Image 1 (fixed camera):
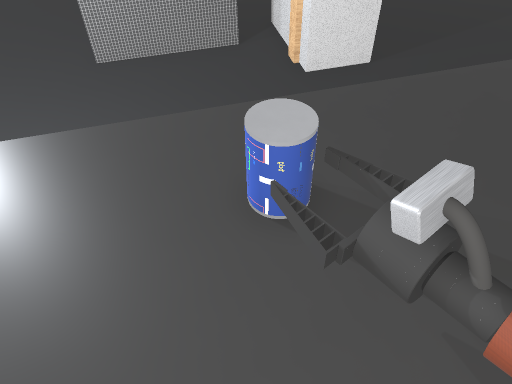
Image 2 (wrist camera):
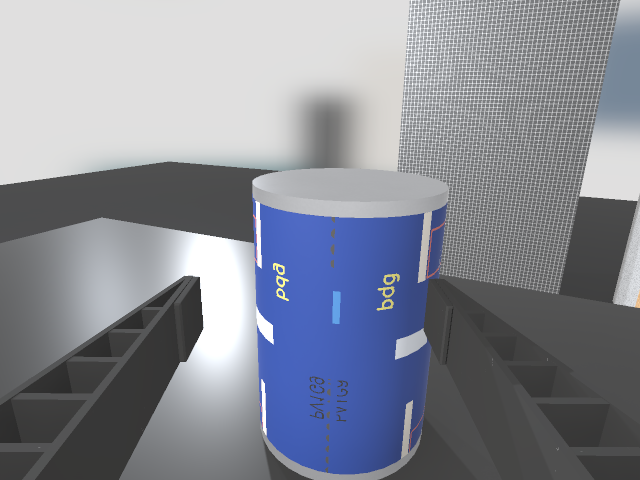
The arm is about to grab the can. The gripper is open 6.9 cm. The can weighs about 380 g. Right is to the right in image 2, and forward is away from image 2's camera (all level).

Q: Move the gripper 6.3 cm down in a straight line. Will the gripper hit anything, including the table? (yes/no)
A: yes
